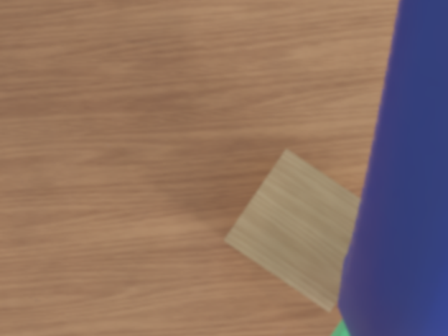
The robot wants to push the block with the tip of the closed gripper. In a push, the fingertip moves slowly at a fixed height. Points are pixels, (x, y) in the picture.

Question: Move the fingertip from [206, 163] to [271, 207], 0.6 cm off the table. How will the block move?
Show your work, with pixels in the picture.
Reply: In the picture, it goes mostly right.
The center of mass is at [307, 231].
The push's line passes through the center of mass.
Pushing right, through the center of mass, slides it with almost no turn.
Answer: It slides along with almost no turn.
